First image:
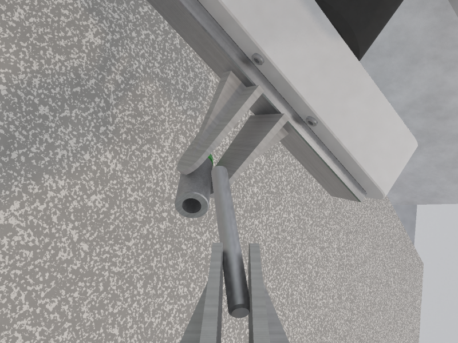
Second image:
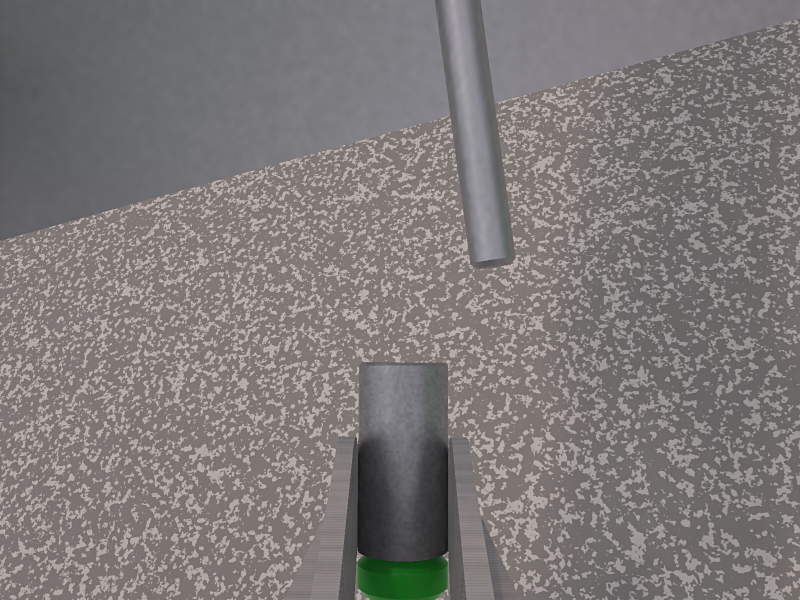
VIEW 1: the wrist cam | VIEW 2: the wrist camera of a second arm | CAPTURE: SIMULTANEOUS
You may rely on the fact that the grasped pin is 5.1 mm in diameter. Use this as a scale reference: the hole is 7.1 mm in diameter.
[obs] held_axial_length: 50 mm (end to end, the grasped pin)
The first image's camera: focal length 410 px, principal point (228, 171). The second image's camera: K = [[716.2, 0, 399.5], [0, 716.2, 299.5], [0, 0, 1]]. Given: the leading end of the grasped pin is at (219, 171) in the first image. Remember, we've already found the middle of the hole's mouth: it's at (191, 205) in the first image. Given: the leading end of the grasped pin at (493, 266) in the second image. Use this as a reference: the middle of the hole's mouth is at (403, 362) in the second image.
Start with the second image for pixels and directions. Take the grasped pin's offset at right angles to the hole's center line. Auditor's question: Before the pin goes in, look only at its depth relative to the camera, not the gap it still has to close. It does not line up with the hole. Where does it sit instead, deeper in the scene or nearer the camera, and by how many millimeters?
Nearer the camera, 23 mm
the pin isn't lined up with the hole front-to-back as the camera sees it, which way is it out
forward, toward the camera
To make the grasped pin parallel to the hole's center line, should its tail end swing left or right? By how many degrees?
Right, 7.6 deg
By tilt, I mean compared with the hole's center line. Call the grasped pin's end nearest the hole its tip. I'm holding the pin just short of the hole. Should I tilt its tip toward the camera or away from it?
Toward the camera.
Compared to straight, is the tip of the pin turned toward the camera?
No
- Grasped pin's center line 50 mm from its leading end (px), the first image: (240, 313)
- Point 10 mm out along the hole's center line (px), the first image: (188, 224)
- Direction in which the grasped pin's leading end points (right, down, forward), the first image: [-0.11, -0.62, 0.78]
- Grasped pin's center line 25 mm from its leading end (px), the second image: (463, 46)
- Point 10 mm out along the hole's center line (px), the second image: (403, 292)
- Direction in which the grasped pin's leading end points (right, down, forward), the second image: [0.13, 0.99, -0.03]
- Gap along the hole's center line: 1.1 cm
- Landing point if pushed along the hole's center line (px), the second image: (494, 363)
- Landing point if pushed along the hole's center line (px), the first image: (220, 152)
